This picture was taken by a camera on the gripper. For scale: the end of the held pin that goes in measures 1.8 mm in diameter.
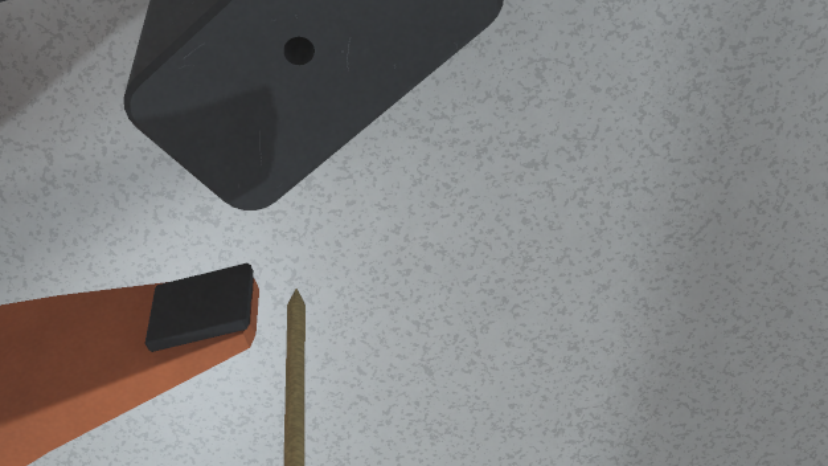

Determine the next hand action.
Shift the held pin 1.3 mm away from the camera. Then push it straight in.
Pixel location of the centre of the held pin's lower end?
(296, 289)
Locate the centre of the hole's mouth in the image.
(299, 51)
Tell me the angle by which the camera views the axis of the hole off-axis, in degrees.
25
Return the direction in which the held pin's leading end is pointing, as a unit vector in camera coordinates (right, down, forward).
[-0.04, -0.56, 0.83]
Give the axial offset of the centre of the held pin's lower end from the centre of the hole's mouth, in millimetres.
60.2
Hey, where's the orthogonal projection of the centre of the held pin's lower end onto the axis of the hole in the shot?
(295, 299)
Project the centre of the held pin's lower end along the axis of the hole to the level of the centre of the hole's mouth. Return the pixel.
(299, 42)
